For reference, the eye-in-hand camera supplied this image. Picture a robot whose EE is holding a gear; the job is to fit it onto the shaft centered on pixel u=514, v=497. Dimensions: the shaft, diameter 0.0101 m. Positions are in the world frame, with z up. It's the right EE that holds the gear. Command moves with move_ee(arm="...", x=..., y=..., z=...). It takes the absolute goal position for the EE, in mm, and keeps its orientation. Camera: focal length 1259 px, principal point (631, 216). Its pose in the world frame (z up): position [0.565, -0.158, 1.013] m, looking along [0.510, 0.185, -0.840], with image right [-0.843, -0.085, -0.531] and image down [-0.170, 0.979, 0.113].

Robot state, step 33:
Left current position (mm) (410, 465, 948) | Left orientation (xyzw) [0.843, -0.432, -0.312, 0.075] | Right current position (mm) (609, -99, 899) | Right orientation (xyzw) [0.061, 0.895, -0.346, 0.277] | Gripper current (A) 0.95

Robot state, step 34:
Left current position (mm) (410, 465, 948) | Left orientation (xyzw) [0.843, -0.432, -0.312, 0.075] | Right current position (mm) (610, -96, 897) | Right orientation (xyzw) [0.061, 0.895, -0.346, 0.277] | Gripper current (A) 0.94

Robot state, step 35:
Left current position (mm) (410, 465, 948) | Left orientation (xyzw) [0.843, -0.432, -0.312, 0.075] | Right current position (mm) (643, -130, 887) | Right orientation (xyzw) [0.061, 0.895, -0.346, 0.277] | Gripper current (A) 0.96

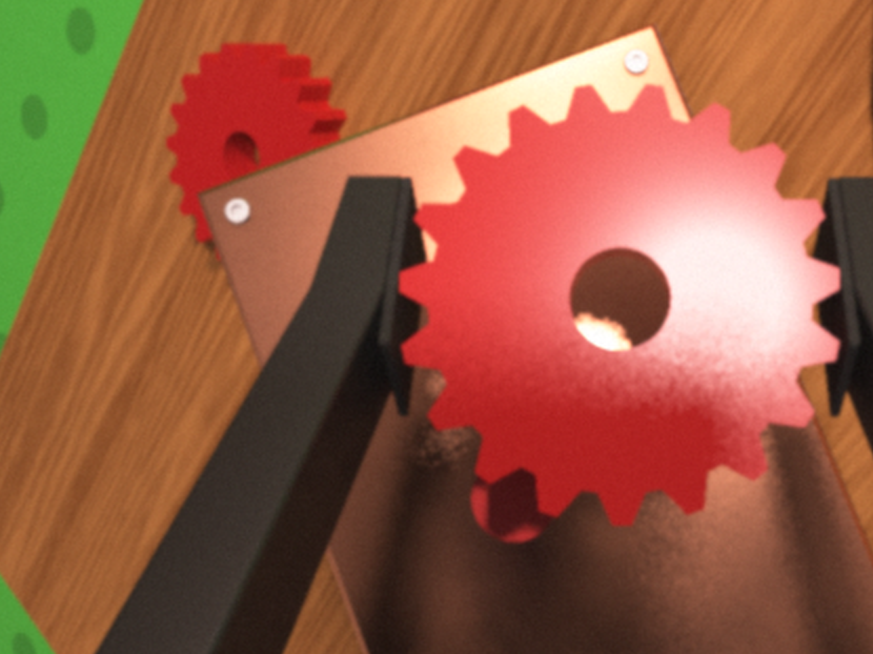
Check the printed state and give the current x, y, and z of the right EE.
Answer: (643, -130, 887)
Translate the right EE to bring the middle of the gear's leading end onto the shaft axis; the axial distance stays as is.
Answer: move_ee(arm="right", x=647, y=-108, z=899)
